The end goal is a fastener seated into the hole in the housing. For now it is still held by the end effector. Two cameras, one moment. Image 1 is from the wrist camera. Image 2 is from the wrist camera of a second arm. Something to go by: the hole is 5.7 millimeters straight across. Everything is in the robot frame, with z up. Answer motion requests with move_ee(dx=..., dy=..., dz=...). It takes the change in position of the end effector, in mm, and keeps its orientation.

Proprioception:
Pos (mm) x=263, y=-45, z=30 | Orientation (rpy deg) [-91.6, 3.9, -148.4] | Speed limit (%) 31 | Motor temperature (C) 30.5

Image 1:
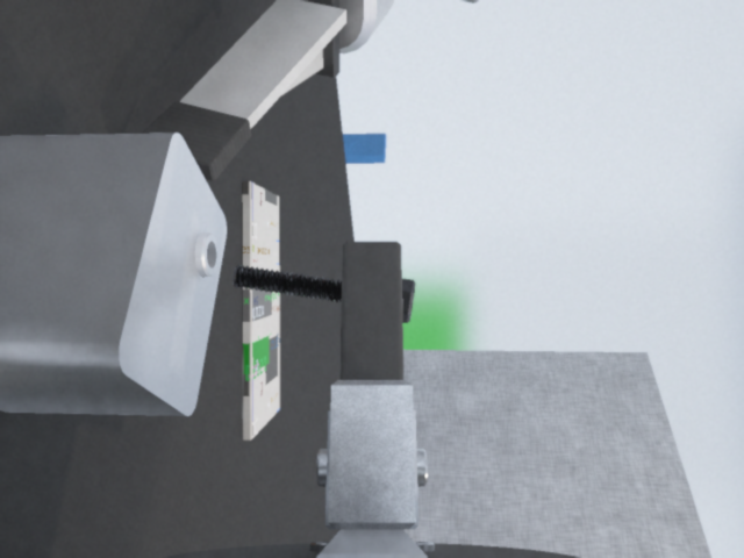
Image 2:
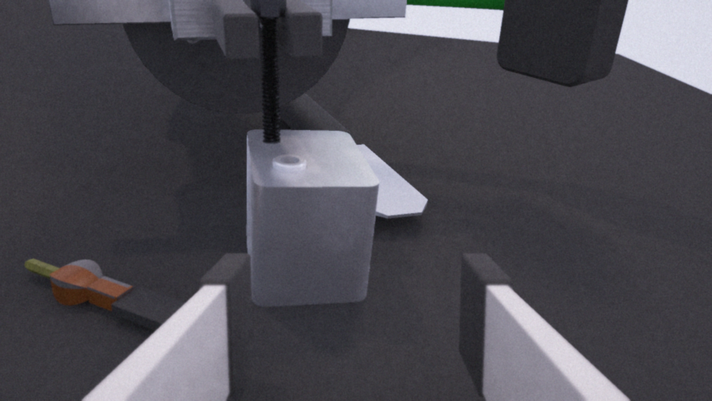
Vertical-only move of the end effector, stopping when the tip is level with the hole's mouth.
move_ee(dx=0, dy=0, dz=-4)
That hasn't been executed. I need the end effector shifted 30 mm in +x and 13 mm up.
move_ee(dx=30, dy=0, dz=13)
